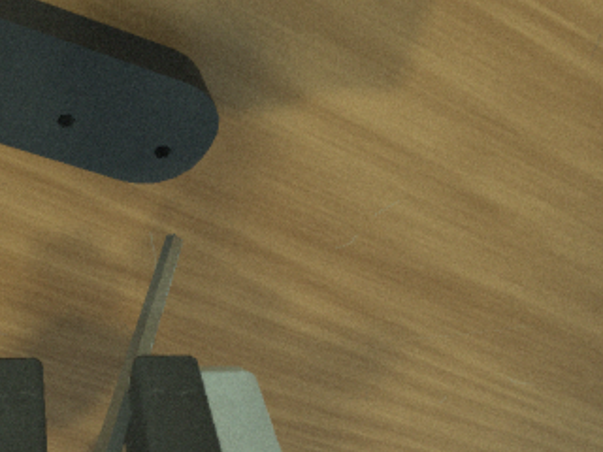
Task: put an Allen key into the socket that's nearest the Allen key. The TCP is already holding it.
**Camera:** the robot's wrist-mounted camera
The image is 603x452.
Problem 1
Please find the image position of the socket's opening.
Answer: (162, 151)
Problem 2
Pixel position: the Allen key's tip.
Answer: (174, 240)
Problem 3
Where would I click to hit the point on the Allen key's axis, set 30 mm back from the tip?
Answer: (128, 386)
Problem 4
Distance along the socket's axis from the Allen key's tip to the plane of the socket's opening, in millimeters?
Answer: 18.2 mm
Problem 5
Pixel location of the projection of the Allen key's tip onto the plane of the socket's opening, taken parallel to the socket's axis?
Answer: (151, 161)
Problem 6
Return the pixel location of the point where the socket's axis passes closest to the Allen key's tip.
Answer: (186, 230)
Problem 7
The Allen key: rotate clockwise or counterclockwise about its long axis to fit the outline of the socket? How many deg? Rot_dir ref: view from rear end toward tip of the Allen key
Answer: Can't tell exactly from this view: somewhere between 56 degrees clockwise and 19 degrees clockwise. A closer look or another angle would help.
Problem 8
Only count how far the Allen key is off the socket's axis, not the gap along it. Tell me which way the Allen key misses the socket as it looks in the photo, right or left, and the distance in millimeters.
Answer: Left, 2.6 millimeters
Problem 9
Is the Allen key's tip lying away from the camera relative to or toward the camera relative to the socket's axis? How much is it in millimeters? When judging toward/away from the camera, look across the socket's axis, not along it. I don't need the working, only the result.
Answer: Away, 1.9 mm
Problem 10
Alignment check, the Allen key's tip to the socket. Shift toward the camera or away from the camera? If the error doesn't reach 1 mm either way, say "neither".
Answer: Toward
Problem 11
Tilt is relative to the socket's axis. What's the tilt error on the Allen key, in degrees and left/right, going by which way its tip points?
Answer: 21° right
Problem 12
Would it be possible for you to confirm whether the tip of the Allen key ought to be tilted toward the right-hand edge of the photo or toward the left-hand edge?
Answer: It ought to be tilted toward the left-hand edge.
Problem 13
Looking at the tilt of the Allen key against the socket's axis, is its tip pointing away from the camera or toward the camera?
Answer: Away
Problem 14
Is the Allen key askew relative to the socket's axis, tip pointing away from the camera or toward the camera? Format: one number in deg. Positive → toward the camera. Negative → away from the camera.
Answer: -20
